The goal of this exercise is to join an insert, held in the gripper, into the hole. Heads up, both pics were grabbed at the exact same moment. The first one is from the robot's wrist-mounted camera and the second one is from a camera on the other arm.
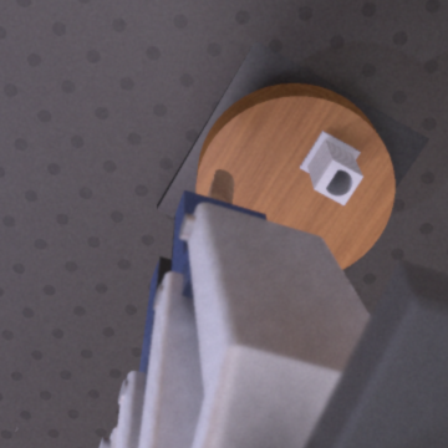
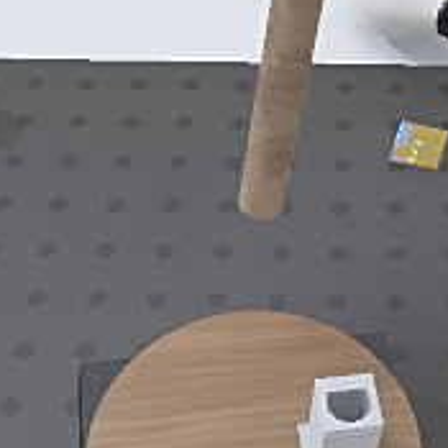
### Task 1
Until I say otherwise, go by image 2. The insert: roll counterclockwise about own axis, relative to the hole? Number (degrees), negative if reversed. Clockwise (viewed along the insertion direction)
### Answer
10.4
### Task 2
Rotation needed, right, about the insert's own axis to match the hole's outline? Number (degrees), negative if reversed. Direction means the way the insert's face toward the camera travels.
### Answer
-10.4
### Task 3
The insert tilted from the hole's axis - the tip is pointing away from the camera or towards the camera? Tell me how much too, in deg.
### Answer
7.3° towards
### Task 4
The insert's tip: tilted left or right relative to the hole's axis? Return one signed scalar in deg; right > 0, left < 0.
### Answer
-5.1
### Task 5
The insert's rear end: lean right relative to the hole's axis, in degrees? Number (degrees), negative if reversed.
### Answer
5.1
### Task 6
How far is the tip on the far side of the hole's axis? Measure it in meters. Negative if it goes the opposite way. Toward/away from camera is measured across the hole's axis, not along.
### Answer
0.0348
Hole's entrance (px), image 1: x=338, y=183
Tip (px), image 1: x=219, y=183
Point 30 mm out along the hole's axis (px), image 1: x=351, y=217
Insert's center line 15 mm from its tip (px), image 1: x=217, y=194
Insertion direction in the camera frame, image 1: [0.00, -0.33, 0.94]
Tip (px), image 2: x=260, y=204
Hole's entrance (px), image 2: x=348, y=401
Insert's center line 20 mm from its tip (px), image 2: x=273, y=133
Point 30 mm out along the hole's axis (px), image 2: x=363, y=324
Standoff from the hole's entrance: 0.0194 m
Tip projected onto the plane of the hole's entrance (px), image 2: x=258, y=258
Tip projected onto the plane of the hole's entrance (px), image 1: x=220, y=163
